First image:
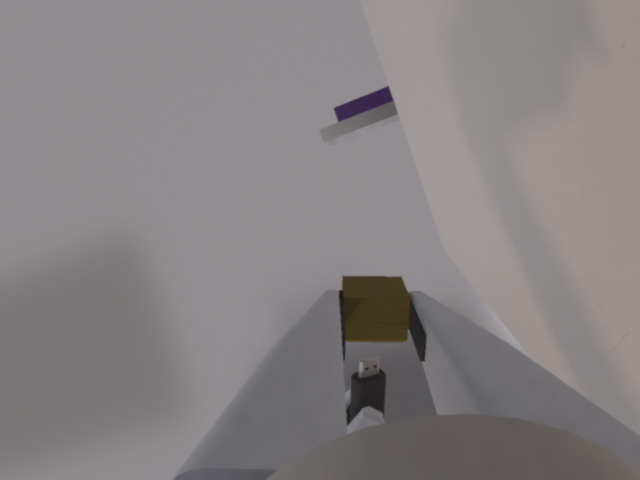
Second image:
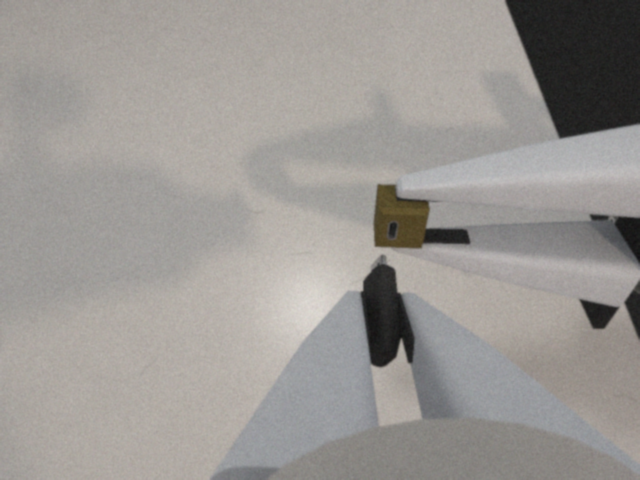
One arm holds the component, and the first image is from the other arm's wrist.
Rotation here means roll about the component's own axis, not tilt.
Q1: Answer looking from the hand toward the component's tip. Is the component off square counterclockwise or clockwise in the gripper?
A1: clockwise
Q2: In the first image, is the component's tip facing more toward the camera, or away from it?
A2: toward
